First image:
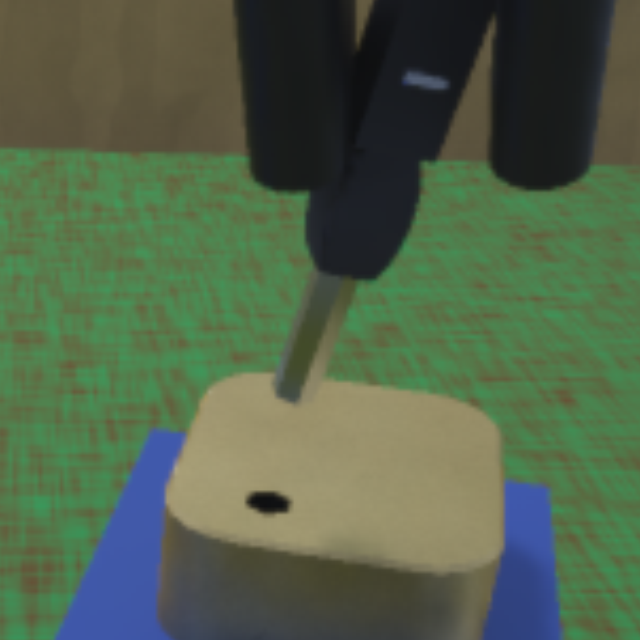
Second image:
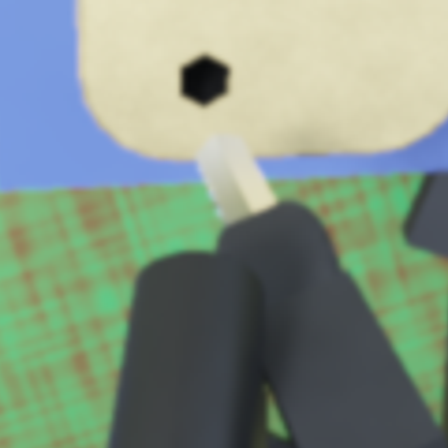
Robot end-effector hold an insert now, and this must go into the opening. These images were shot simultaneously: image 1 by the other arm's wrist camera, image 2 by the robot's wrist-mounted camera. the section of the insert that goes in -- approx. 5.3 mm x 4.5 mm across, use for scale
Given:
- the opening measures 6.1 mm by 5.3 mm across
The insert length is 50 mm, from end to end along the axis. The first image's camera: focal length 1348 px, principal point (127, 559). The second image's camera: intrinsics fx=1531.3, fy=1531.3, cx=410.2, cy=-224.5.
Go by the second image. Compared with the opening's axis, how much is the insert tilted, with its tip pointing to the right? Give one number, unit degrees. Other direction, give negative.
-11
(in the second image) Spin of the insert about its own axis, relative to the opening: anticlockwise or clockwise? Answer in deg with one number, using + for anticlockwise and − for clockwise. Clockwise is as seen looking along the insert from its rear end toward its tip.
+18
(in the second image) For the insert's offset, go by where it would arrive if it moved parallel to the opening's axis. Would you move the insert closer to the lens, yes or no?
Yes
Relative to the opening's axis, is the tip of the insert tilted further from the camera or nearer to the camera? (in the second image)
Nearer
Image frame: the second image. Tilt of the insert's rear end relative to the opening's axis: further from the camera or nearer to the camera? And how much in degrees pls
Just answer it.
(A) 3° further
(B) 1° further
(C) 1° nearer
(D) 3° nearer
A
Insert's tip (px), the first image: (292, 393)
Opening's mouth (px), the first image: (268, 502)
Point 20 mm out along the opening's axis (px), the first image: (287, 347)
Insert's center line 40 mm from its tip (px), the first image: (421, 37)
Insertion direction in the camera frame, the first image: [-0.05, 0.84, 0.54]
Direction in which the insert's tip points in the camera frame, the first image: [-0.23, 0.77, 0.60]
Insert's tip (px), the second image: (221, 156)
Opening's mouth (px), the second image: (204, 80)
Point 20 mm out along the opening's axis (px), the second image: (209, 166)
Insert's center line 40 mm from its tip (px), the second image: (353, 421)
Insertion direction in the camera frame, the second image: [-0.15, -0.20, 0.97]
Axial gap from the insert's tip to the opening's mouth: 1.51 cm
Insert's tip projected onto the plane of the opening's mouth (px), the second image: (216, 92)
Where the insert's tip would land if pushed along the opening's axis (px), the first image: (277, 509)
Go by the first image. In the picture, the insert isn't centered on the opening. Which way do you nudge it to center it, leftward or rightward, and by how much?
Leftward, 1.2 mm
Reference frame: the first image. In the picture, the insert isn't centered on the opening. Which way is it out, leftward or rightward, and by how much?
Rightward, 1.2 mm
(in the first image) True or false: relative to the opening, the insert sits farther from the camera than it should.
False
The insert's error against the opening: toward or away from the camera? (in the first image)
Toward
